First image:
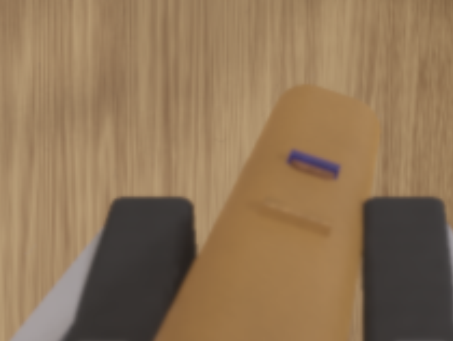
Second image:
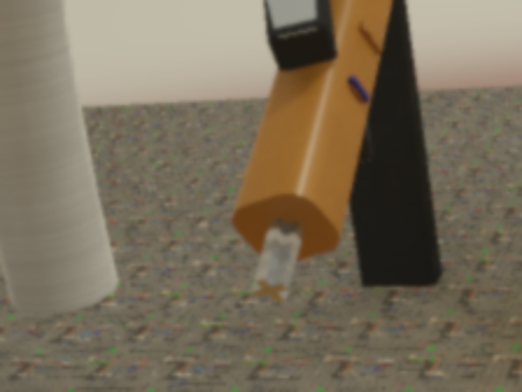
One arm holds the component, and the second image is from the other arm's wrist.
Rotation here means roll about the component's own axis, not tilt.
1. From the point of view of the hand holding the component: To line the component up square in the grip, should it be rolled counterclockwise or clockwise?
counterclockwise
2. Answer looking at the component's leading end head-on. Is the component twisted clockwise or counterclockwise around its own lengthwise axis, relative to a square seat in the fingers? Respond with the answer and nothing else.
counterclockwise
